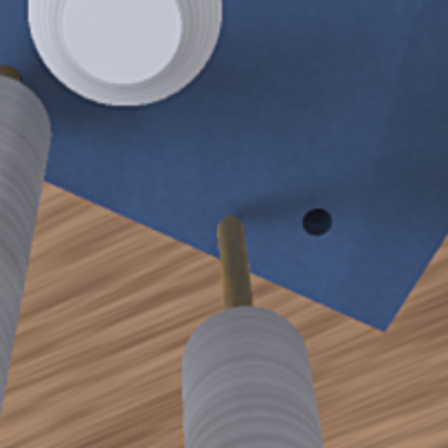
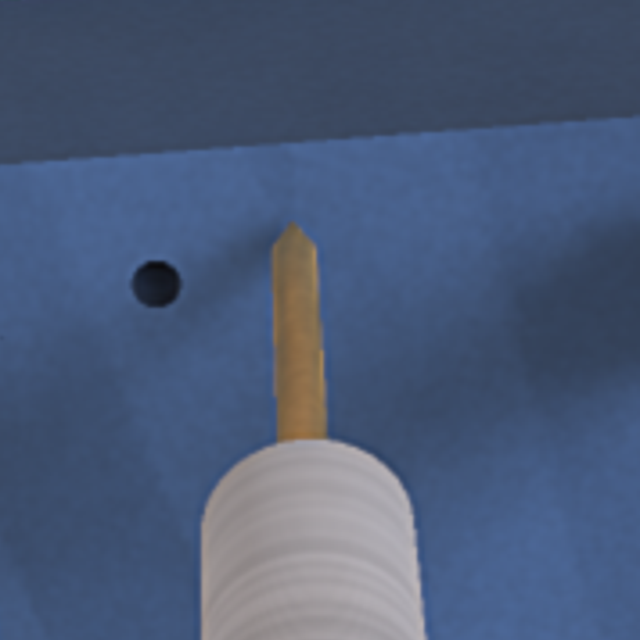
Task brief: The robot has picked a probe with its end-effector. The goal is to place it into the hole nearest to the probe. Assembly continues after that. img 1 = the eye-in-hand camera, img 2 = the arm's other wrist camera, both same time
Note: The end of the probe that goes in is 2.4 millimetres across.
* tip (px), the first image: (229, 215)
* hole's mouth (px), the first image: (317, 222)
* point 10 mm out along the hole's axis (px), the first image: (322, 273)
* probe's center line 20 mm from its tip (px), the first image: (238, 302)
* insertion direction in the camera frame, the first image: [0.05, -0.63, 0.78]
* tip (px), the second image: (292, 224)
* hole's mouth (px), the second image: (156, 284)
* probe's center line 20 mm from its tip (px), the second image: (301, 404)
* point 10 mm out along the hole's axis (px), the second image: (149, 354)
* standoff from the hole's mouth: 0.2 mm
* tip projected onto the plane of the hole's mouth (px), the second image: (292, 223)
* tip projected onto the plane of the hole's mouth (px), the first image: (229, 214)
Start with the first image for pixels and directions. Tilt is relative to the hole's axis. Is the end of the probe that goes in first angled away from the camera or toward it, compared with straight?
away
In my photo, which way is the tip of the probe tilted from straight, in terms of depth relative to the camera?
Away from the camera
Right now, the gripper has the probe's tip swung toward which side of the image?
Left
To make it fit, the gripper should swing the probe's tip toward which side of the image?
Right
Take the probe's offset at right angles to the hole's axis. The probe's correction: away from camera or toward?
Away from the camera.
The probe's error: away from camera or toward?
Toward the camera.
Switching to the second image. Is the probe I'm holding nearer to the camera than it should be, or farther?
It's nearer than it should be.
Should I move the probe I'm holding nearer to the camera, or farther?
I should move it farther.
